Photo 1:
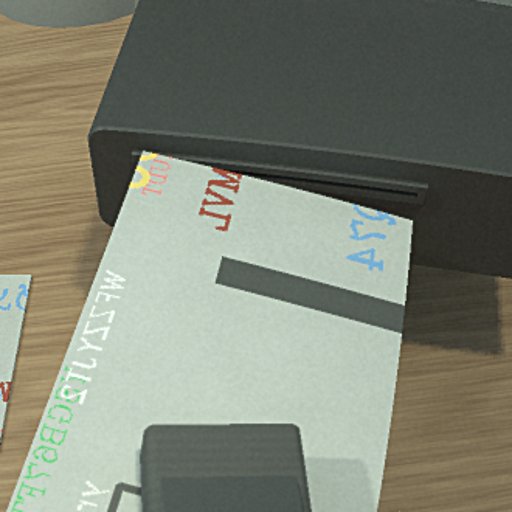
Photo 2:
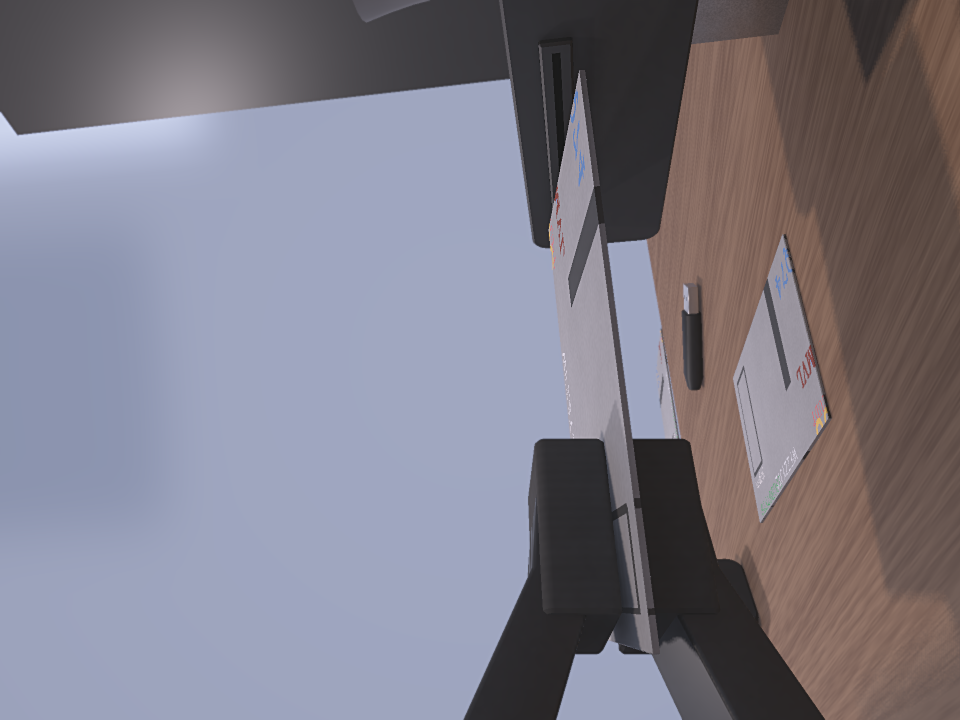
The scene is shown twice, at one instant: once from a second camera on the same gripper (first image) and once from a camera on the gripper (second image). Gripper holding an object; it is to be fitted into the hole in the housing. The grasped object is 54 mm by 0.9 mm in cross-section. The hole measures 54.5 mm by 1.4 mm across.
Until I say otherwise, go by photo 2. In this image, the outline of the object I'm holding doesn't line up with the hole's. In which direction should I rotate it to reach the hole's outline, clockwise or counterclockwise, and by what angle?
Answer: Counterclockwise, 7.6°.
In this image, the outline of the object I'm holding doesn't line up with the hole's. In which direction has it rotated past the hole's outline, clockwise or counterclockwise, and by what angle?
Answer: Clockwise, 7.6°.
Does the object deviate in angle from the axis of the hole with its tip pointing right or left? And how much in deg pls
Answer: 1.8 degrees left
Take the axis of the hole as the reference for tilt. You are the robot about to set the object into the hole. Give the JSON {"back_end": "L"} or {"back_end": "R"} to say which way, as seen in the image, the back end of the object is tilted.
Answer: {"back_end": "R"}
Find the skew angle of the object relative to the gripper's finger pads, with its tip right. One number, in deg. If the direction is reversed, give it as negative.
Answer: -3.8
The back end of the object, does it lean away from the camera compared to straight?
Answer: Yes
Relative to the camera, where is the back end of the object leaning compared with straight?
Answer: Away from the camera
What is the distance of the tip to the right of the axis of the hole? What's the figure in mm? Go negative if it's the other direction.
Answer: 0.2
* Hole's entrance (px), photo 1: x=278, y=178
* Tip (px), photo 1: x=278, y=185
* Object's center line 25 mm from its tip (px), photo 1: x=255, y=286
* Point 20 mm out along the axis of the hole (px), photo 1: x=268, y=254
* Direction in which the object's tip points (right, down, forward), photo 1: [0.30, -0.81, 0.49]
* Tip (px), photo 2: x=563, y=163
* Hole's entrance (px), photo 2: x=561, y=155
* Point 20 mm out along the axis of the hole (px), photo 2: x=568, y=248
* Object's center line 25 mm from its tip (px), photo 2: x=577, y=284
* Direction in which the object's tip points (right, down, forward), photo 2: [-0.07, -0.95, 0.30]
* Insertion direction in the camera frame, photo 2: [-0.03, -0.93, 0.36]
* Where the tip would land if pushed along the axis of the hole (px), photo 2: x=562, y=155
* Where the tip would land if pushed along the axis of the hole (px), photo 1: x=279, y=178
